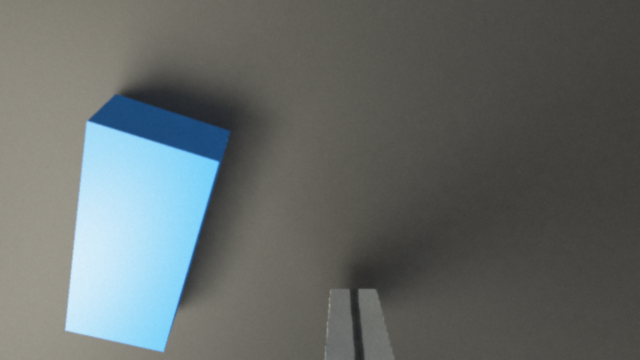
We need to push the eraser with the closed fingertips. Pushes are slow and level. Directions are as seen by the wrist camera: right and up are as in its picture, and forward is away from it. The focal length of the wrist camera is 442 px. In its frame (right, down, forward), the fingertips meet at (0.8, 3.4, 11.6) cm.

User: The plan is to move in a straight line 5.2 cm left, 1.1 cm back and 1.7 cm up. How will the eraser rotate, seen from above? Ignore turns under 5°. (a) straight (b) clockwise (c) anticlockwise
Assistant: b
